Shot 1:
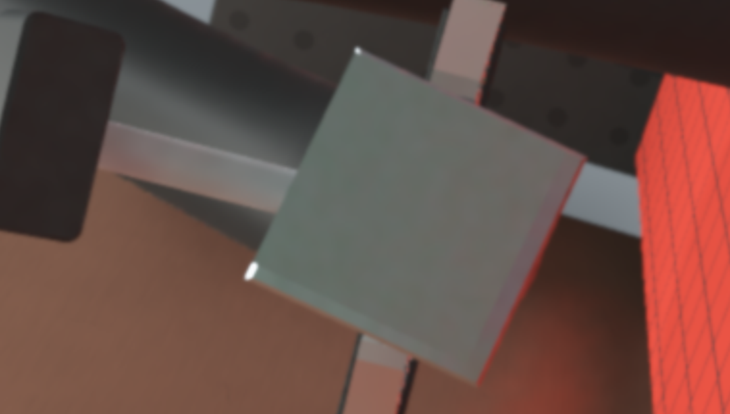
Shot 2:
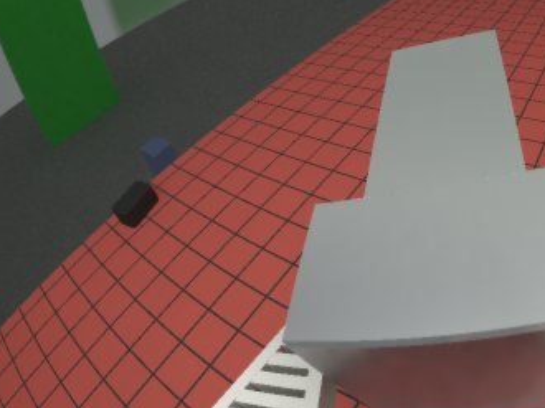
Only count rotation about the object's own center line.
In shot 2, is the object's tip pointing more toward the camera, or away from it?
away
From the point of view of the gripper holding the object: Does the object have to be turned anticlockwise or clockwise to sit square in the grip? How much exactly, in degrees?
10.8° clockwise
